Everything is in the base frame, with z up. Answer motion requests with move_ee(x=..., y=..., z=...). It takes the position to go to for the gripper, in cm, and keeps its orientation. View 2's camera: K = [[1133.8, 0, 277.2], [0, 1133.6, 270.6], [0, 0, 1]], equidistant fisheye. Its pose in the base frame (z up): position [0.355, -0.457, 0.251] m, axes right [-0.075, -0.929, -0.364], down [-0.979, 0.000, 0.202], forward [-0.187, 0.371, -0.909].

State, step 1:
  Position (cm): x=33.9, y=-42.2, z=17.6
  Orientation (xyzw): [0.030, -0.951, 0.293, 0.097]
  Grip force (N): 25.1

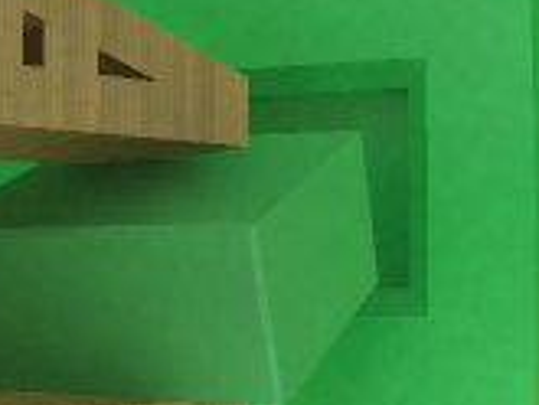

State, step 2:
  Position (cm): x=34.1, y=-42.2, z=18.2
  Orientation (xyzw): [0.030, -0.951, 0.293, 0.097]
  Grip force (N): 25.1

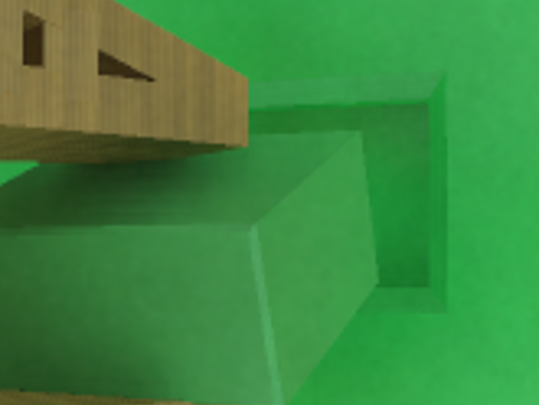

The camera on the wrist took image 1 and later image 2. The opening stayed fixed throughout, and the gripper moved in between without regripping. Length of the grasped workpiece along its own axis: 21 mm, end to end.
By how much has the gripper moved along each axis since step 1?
x=0.2, y=0.0, z=0.6
